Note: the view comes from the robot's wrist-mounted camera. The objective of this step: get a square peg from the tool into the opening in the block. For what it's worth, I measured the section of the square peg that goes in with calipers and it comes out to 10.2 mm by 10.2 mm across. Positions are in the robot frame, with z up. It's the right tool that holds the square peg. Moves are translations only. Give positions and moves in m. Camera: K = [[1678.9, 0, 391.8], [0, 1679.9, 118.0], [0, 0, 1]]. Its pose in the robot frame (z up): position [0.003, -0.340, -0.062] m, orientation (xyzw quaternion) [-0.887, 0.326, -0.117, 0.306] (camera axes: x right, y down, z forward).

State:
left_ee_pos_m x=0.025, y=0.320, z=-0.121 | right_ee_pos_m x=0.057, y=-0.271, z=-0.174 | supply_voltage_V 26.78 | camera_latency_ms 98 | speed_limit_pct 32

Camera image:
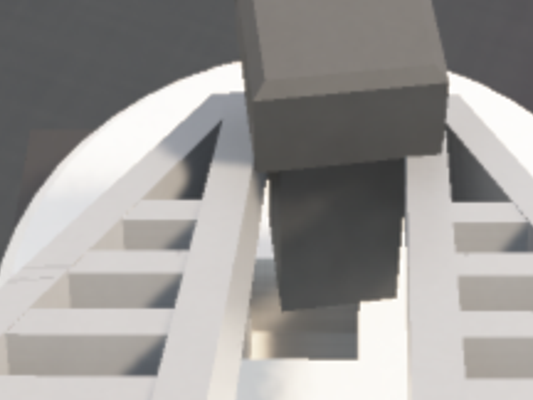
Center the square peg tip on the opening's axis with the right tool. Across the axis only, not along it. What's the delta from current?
x=-0.002, y=0.002, z=0.000

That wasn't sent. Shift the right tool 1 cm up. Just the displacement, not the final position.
x=0.000, y=0.000, z=0.010
